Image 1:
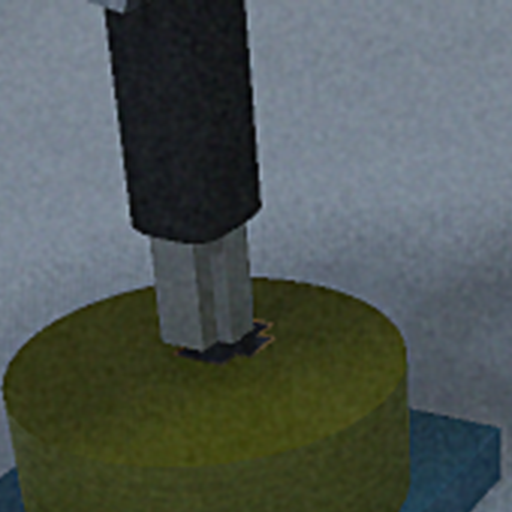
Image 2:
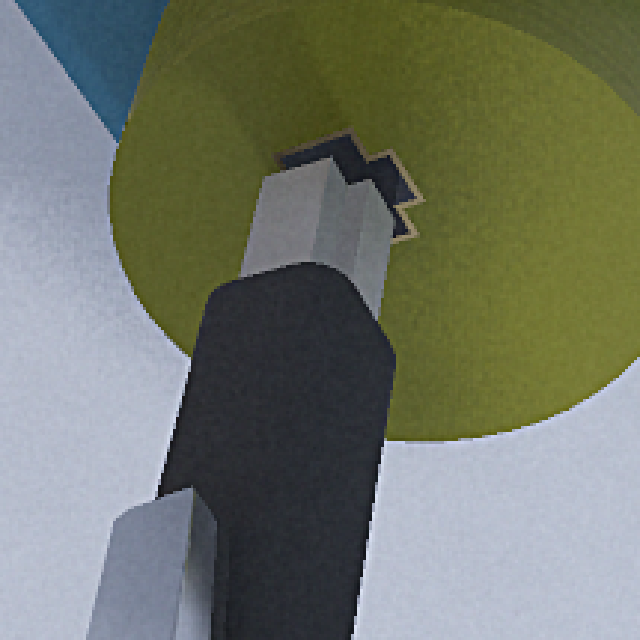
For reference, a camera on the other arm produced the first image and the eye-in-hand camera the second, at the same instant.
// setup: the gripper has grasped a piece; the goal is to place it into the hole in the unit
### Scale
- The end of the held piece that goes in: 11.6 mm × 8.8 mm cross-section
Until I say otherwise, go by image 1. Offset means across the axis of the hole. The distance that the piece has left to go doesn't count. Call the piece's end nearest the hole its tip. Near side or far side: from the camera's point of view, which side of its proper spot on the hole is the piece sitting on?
Far side
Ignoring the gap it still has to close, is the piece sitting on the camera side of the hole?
No
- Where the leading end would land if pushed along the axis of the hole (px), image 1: [209, 338]
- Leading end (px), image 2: [327, 214]
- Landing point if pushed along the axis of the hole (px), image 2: [328, 205]
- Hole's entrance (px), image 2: [345, 195]
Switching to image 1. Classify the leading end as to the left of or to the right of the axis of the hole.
Left
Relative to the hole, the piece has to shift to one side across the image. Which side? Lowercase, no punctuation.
right
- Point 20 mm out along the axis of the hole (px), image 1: [208, 191]
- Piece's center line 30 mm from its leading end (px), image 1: [184, 99]
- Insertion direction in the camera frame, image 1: [0.07, 0.78, 0.62]
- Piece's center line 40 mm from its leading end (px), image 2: [254, 563]
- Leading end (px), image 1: [208, 329]
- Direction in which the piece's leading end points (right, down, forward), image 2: [0.13, -0.73, 0.67]
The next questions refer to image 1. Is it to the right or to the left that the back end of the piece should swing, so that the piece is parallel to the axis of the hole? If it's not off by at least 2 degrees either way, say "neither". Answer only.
neither
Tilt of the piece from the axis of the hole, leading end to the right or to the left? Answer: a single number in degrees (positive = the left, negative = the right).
0
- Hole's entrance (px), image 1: [223, 339]
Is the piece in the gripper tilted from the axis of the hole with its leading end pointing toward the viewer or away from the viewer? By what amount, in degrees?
0 degrees
